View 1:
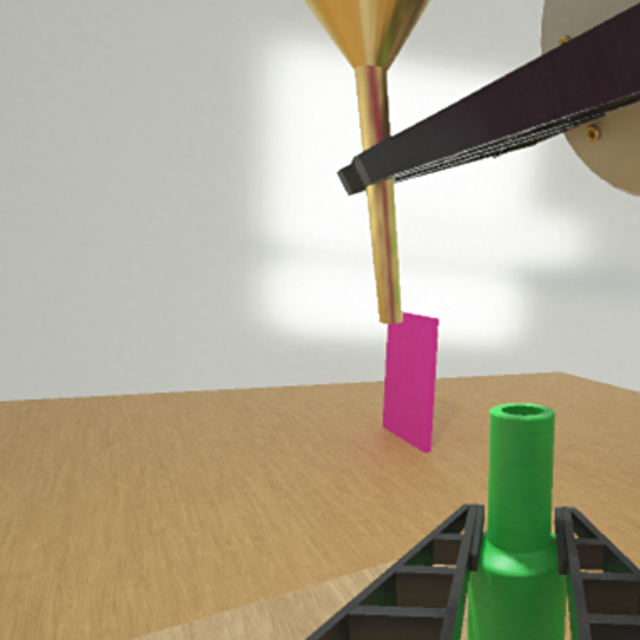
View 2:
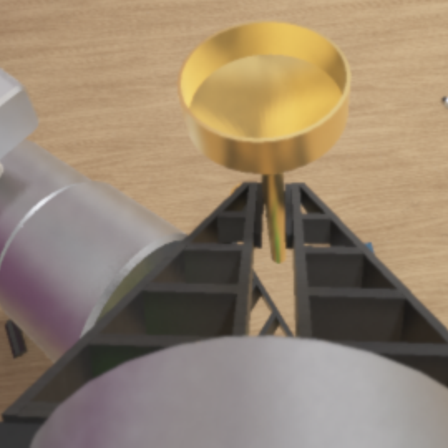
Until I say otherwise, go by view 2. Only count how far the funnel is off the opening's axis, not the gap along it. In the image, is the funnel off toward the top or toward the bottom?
Top
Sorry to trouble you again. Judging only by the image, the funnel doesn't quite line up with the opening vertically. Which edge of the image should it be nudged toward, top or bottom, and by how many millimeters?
Bottom, 35 mm
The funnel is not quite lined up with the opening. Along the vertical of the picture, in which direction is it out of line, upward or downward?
Upward
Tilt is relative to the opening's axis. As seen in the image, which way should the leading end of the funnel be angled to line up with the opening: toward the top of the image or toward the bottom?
top
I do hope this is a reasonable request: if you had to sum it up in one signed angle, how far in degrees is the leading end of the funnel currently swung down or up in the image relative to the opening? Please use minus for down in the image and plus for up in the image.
-5°
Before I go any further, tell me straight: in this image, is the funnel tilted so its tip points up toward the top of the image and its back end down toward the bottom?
No
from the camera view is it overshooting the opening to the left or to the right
to the left
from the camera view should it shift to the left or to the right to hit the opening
to the right
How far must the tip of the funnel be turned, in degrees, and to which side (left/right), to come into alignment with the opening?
3 degrees, left
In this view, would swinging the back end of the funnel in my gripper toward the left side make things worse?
Yes
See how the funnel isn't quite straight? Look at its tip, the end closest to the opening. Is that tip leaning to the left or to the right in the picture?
Right
